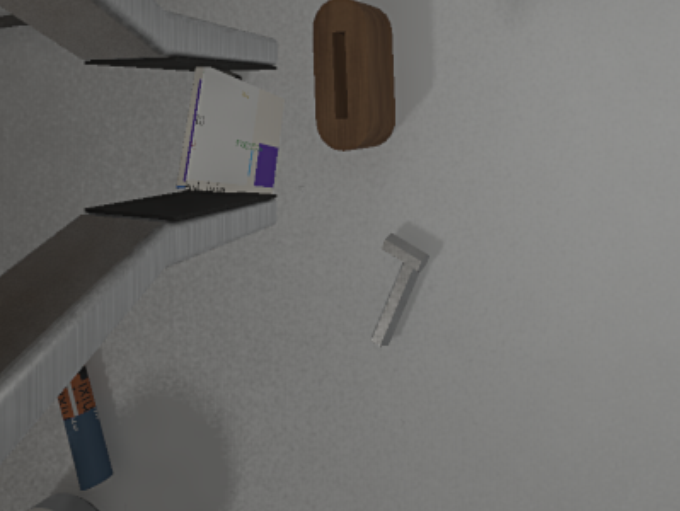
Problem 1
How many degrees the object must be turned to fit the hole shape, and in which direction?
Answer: 3° counterclockwise
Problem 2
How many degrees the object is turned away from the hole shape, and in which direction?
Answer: 3° clockwise
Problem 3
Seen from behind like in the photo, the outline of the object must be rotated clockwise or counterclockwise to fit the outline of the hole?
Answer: counterclockwise
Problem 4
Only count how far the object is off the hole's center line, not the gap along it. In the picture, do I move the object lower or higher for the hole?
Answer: Move it higher in the picture.
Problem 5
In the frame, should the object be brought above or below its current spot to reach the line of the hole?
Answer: Above
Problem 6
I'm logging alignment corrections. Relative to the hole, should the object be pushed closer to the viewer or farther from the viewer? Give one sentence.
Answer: It should be pushed farther from the viewer.
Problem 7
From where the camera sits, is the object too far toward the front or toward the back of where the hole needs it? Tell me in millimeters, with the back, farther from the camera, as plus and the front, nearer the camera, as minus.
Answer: -2.7 mm
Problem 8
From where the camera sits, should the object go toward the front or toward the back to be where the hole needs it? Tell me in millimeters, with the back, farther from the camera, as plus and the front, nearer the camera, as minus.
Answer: +2.7 mm
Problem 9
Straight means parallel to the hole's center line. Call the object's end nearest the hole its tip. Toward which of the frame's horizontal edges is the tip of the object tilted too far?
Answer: Toward the bottom edge
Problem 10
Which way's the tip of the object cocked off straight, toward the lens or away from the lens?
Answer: Away
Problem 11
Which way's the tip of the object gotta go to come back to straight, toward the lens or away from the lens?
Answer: Toward
